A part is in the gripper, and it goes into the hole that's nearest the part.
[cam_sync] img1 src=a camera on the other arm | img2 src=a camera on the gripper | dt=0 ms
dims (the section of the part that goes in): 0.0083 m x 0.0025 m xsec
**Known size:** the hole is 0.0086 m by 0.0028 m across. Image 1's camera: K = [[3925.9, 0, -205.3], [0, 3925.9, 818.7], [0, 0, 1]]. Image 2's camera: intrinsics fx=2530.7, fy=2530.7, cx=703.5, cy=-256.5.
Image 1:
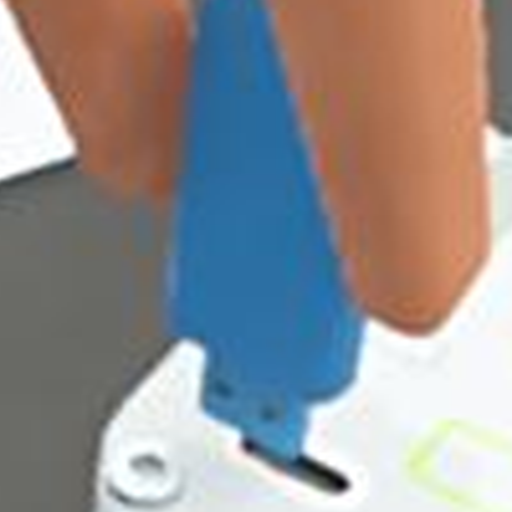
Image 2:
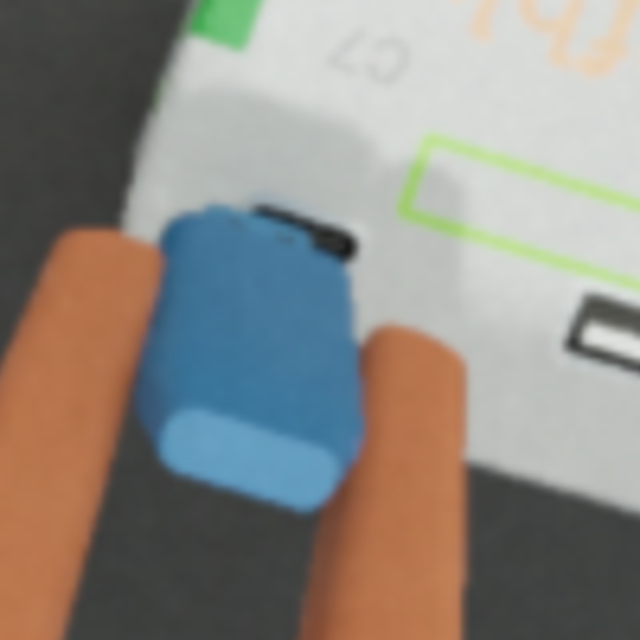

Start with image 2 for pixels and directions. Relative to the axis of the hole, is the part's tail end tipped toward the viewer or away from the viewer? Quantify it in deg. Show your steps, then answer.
If it were straight, the part would be seen about 19° from end-on
It's seen about 19° from end-on
Its tail end leans 19 - 19 = 0°
So: 0°
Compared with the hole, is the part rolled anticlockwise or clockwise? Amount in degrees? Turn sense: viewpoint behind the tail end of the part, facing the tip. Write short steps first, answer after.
Across its tip, its midline runs from (199, 213) to (309, 250)
Matched to the hole, that would run from (199, 214) to (309, 248)
So it's rolled about 1° clockwise
So: clockwise, 1°
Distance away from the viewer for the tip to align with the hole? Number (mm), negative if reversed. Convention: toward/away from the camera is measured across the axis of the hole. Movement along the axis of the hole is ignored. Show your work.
Image 2: tip at (254, 231), hole at (301, 235)
Image 1: tip at (251, 427), hole at (295, 463)
Let g be the gap along the axis, d the offset away from image 2's camera, and s the offset to the right in image 2
s ≈ -3.3 mm
In image 2 it looks -0.4 mm out along the axis: 0.32 g + 0.95 d + 0.03 s = -0.4
In image 1 it looks 2.0 mm out along the axis: 0.7 g - 0.71 d - 0.09 s = 2.0
Solving: g = 1.6 mm, d = -0.8 mm
So: 0.8
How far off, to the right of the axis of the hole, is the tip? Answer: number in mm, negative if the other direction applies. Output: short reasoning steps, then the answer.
Tip at (254, 231), hole at (301, 235)
Gap along the axis ≈ 1.6 mm
Pushed straight in, it lands at (254, 224)
Its miss has a component of 47.0 px to the left
Scale that way ≈ 14.18 px/mm
Offset = 47.0 / 14.18 = 3.3 mm
So: -3.3
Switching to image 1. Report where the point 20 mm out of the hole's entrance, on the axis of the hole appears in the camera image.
(327, 237)
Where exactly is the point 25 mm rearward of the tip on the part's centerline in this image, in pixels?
(289, 138)
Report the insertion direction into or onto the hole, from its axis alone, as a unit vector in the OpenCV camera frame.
[0.00, 0.63, 0.78]
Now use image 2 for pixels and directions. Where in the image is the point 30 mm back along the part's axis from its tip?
(250, 401)
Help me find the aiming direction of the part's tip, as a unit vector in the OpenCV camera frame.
[-0.17, -0.15, 0.98]
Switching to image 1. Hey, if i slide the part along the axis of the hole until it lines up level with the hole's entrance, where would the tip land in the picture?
(249, 443)
